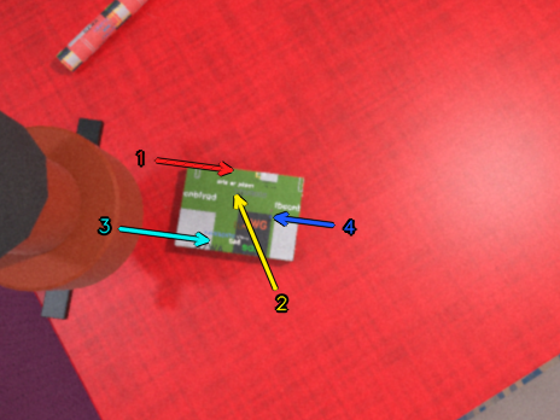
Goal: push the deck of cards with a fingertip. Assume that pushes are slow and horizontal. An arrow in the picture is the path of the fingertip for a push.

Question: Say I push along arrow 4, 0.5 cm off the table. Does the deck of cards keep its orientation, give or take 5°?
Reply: Yes.
